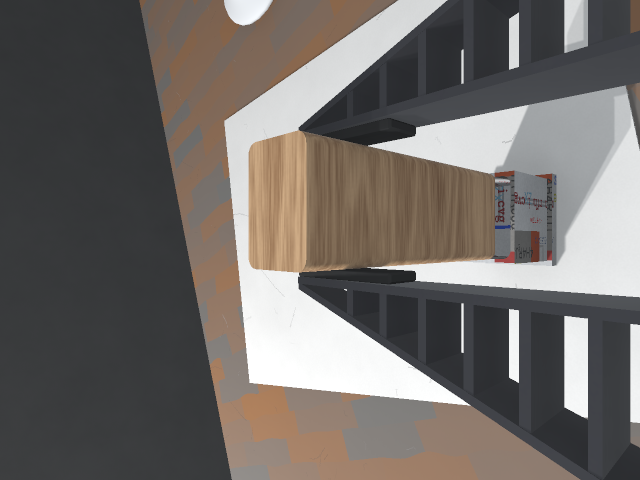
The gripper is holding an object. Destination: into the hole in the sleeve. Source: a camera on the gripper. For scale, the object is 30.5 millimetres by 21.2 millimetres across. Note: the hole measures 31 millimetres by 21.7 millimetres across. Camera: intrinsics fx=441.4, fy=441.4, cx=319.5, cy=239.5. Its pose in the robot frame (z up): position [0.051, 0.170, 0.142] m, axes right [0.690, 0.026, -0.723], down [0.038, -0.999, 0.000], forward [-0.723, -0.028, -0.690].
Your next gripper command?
It's lined up and straight, so guide it straight in.

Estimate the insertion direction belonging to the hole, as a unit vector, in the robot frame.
[0.00, 0.00, -1.00]

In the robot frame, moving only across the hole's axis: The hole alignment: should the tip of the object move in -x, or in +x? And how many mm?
0.0 mm

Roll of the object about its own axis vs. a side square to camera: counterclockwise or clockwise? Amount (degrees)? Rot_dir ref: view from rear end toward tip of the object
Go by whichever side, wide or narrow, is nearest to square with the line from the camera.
Counterclockwise, 6 degrees

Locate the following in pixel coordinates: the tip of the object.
(466, 217)

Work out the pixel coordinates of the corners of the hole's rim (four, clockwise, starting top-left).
(456, 180), (510, 175), (510, 259), (456, 257)

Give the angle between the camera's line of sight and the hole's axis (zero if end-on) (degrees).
26 degrees

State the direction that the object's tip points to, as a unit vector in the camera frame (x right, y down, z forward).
[0.72, 0.00, 0.69]

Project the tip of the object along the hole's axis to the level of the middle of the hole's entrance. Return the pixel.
(482, 218)

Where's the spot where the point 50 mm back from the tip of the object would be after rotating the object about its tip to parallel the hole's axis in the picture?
(381, 211)
